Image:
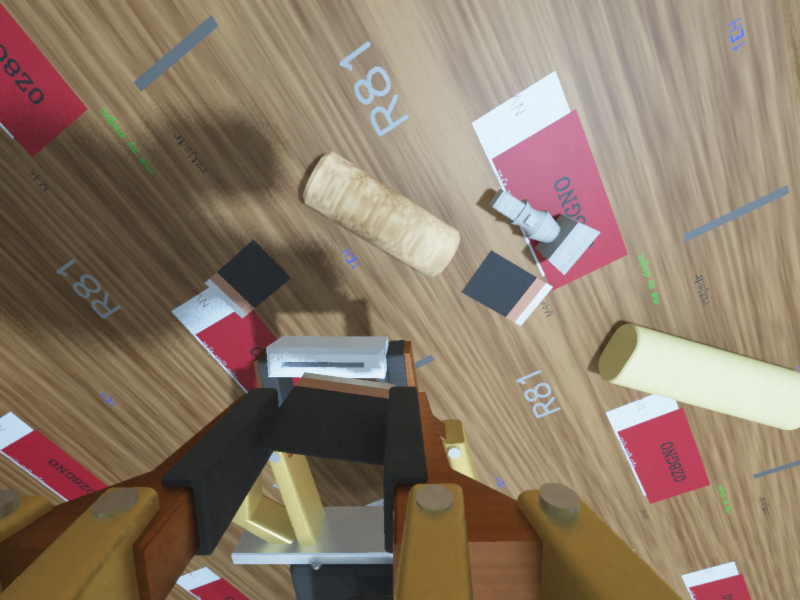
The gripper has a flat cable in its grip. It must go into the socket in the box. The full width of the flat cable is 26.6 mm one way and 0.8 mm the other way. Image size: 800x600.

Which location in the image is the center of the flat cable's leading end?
(350, 379)
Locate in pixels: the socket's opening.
(321, 364)
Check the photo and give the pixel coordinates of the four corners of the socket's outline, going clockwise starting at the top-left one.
(280, 362), (363, 362), (363, 367), (280, 366)
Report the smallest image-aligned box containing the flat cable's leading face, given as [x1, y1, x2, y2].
[305, 372, 394, 386]
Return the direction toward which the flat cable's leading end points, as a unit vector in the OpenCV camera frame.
[0.00, -0.16, 0.99]
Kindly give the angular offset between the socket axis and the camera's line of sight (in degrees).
24.9 deg
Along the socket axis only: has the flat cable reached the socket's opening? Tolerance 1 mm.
no
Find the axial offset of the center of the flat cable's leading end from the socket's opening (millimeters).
12.1 mm
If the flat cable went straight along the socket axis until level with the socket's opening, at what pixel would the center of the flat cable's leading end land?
(357, 365)
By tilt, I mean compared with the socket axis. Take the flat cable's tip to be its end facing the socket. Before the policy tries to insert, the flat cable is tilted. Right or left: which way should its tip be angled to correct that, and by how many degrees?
Right, 3.7 degrees
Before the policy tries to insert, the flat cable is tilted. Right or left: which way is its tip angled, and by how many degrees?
Left, 3.7 degrees
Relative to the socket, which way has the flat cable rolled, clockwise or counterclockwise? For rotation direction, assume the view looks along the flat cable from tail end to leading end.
clockwise
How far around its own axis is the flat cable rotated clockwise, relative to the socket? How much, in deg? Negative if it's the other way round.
9.0
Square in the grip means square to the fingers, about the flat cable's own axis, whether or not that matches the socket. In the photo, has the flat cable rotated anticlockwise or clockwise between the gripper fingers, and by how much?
It has rotated 9.0° clockwise between the fingers.
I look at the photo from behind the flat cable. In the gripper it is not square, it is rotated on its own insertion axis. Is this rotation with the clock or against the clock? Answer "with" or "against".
with
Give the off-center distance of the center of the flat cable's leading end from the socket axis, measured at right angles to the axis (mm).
11.7 mm
